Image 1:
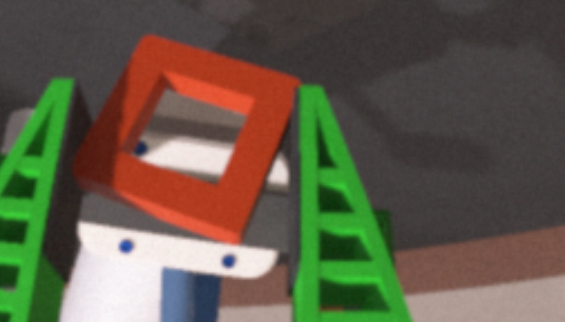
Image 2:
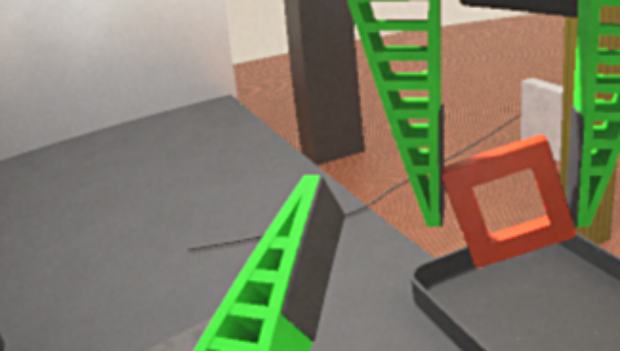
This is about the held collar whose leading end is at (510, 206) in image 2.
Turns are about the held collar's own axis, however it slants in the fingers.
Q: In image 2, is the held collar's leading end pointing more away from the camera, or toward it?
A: toward
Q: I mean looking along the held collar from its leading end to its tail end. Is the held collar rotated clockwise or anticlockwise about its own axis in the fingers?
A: anticlockwise
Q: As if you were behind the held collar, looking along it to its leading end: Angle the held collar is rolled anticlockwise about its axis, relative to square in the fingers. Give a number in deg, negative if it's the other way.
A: -19
